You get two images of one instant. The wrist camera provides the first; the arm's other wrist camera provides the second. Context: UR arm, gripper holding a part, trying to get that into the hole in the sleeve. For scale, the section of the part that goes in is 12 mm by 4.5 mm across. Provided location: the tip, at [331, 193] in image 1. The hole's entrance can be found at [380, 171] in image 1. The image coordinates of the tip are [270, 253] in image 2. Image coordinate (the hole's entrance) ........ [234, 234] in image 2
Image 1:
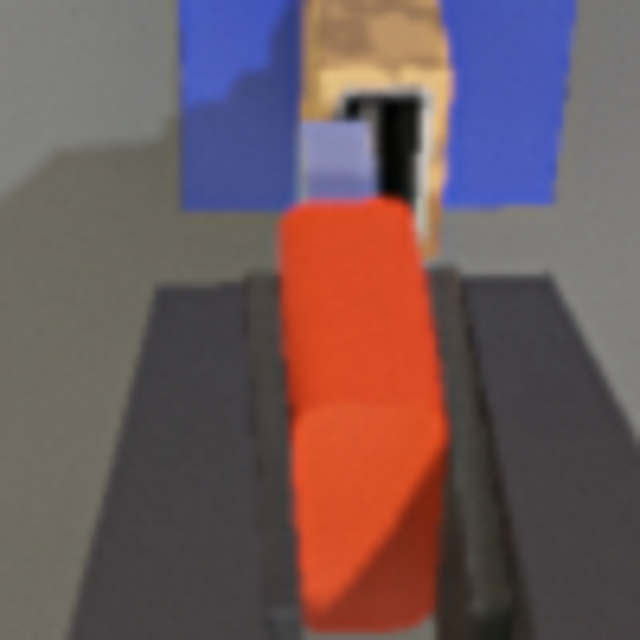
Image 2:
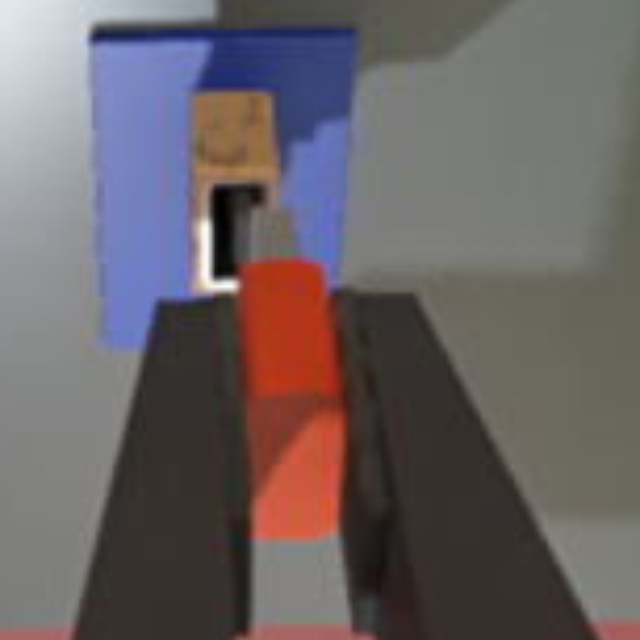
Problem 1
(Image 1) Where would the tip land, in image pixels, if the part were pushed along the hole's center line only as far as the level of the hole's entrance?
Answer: [328, 168]
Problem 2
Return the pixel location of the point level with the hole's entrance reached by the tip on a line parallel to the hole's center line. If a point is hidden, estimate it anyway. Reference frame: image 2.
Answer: [268, 236]
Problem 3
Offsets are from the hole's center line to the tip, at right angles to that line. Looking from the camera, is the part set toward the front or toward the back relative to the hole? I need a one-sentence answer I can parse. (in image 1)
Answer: It is set toward the front.
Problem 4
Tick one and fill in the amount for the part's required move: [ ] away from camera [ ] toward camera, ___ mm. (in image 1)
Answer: Away from camera, 0.8 mm
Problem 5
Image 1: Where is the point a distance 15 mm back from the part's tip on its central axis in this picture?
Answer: [347, 345]
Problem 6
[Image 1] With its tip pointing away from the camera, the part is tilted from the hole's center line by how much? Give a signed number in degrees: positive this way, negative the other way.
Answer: 0
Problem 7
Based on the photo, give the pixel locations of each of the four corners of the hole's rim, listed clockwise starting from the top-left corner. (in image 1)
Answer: [345, 93], [425, 92], [413, 245], [337, 246]
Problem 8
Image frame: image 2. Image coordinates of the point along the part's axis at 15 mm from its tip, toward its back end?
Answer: [280, 353]
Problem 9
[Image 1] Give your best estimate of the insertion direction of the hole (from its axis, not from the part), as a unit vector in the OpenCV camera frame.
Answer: [0.00, -0.66, 0.75]
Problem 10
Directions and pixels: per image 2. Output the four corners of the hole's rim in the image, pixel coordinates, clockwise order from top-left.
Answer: [210, 184], [262, 183], [258, 282], [209, 283]
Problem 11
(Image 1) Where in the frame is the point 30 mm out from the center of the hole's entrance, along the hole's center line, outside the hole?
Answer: [423, 492]
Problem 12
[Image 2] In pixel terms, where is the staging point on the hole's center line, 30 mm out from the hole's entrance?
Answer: [251, 444]
